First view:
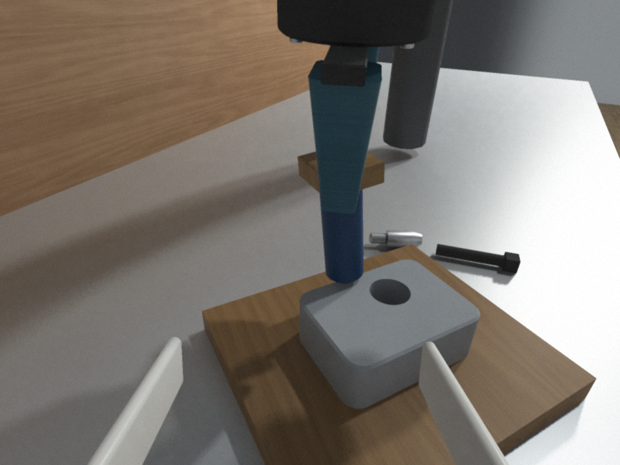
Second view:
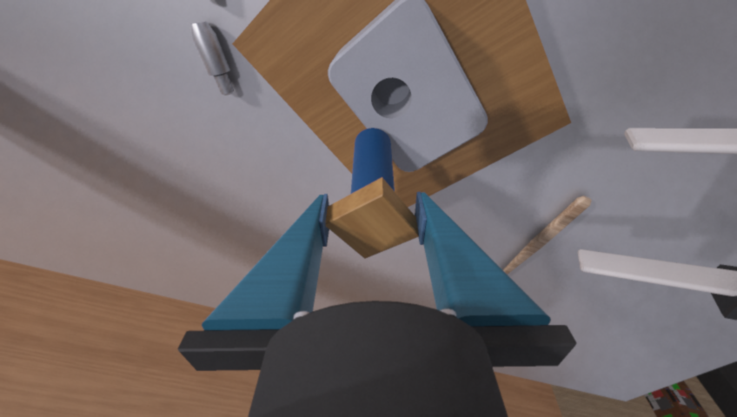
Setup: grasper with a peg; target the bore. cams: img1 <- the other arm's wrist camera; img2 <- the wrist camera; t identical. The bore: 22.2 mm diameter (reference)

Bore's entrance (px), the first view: (390,291)
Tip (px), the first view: (344,273)
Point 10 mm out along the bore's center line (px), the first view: (392,276)
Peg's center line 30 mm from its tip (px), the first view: (342,229)
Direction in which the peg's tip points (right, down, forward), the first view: [0.08, 0.83, 0.56]
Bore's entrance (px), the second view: (391,98)
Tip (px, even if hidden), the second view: (372,142)
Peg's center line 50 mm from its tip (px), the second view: (372,198)
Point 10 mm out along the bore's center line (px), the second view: (390,105)
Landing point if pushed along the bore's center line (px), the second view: (372,141)
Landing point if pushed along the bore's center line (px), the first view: (344,275)

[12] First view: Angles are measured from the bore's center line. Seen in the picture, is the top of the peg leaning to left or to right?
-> left

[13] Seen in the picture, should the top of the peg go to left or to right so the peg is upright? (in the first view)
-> right

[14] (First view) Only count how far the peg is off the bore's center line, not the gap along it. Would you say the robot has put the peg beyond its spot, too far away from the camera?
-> Yes

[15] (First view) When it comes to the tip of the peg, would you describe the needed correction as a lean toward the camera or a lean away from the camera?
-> Toward

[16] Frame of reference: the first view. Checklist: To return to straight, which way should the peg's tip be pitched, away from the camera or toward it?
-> The tip should be pitched 4° toward the camera.
